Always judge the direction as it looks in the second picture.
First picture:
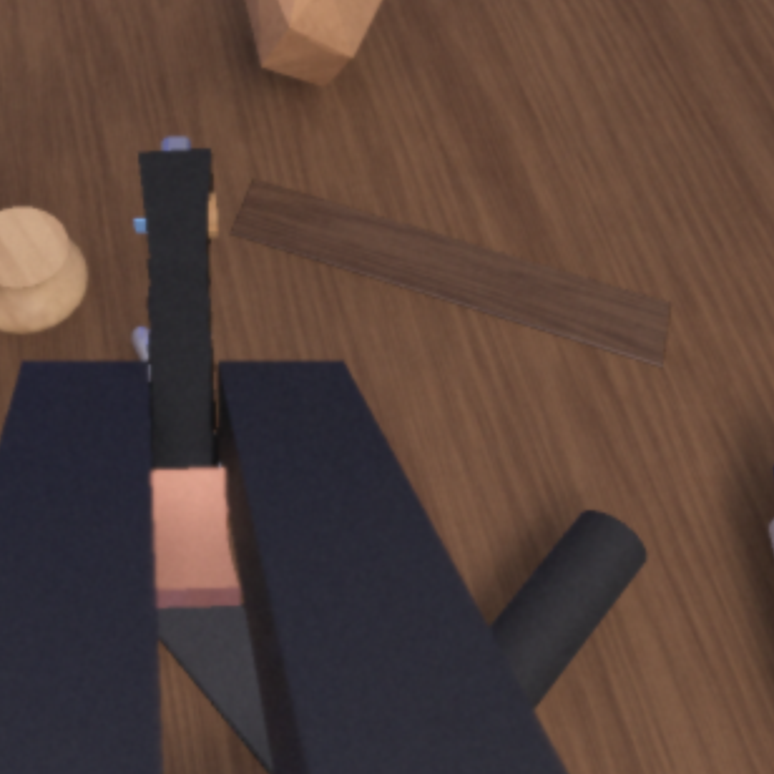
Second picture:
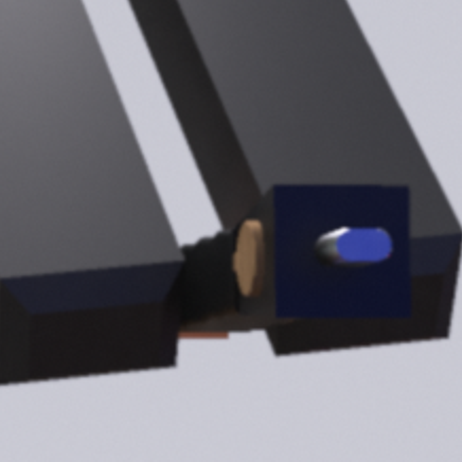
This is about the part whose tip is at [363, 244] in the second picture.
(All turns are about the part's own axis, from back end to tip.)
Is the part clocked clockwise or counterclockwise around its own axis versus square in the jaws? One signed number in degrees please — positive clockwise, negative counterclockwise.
+6

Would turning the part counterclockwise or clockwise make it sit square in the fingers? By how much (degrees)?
6° counterclockwise
